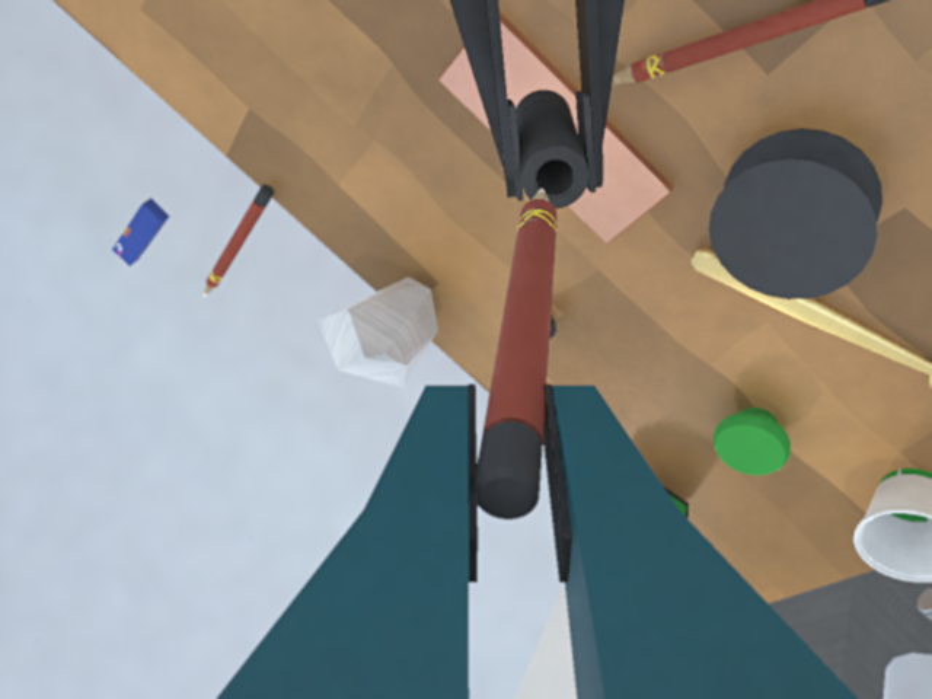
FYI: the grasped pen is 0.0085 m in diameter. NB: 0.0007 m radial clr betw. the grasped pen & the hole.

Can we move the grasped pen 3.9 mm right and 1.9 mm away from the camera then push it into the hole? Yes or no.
No. Tilt the grasped pen's rear end 5 deg right and 7 deg away from the camera, pivoting on its leading end. Then make that move, and slide it straight in.
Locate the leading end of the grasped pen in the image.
(541, 190)
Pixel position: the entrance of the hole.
(555, 178)
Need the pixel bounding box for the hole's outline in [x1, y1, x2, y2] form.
[536, 160, 574, 196]
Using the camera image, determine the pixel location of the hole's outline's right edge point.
(574, 174)
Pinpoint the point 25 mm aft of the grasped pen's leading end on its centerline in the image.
(537, 226)
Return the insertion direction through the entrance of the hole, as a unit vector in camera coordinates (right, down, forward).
[0.00, -0.57, 0.82]
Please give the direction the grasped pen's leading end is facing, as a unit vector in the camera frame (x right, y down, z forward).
[0.11, -0.48, 0.87]
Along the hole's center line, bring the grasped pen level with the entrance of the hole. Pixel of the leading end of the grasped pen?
(539, 175)
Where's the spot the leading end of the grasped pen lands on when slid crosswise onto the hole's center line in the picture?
(558, 193)
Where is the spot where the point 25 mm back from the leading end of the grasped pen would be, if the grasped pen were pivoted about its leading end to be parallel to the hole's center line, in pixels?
(549, 236)
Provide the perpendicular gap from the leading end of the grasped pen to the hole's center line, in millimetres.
4.3
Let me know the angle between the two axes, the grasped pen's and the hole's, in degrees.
9
